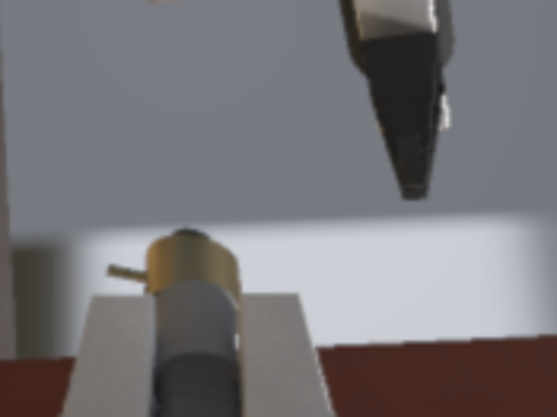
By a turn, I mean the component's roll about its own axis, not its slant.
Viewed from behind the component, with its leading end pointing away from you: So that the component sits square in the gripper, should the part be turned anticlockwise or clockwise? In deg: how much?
16 degrees anticlockwise
